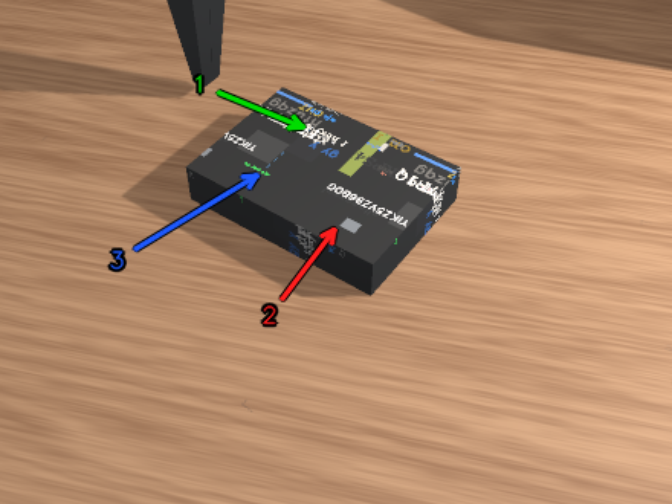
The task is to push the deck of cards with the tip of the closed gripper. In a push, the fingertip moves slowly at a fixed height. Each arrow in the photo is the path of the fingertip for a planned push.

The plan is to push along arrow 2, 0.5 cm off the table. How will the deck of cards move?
It slides, and turns counterclockwise by about 10° (seen from above).
